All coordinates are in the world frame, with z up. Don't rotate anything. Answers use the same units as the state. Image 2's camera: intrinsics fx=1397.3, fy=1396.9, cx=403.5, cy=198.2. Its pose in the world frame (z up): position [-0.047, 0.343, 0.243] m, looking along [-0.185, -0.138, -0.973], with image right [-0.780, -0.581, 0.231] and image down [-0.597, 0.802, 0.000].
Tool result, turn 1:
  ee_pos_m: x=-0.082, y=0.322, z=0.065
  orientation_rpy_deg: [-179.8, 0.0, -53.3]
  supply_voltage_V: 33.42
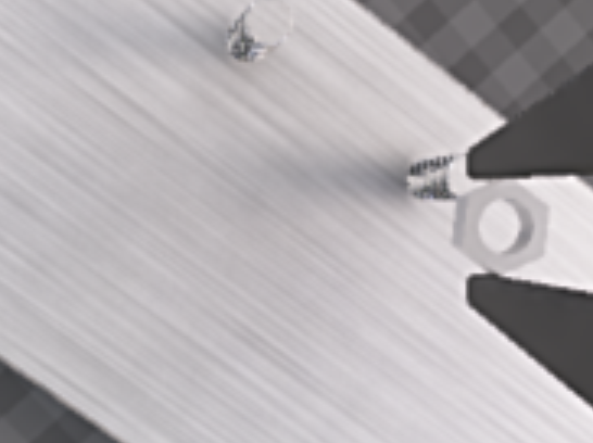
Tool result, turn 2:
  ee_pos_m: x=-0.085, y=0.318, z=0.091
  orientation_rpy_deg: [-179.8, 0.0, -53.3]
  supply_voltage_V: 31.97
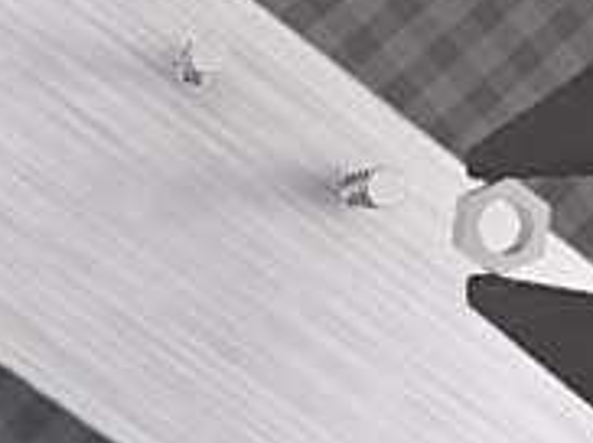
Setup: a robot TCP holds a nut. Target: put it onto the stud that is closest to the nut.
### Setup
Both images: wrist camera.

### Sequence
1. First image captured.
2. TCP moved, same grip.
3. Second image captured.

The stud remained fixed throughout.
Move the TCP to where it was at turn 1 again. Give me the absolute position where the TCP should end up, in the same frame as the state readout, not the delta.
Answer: x=-0.082, y=0.322, z=0.065

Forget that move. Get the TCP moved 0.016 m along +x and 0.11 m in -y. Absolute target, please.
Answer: x=-0.069, y=0.208, z=0.091
